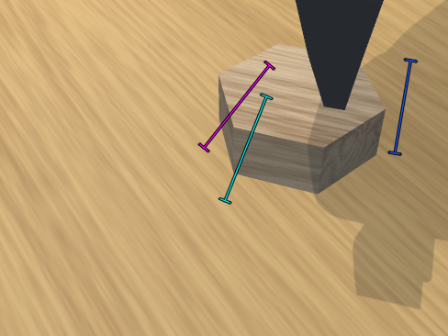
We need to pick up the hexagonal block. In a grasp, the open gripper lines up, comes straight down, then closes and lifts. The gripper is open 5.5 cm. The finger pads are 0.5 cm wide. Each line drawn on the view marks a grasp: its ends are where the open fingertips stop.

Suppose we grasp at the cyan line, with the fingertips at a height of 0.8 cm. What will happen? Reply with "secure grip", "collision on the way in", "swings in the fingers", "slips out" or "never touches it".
collision on the way in
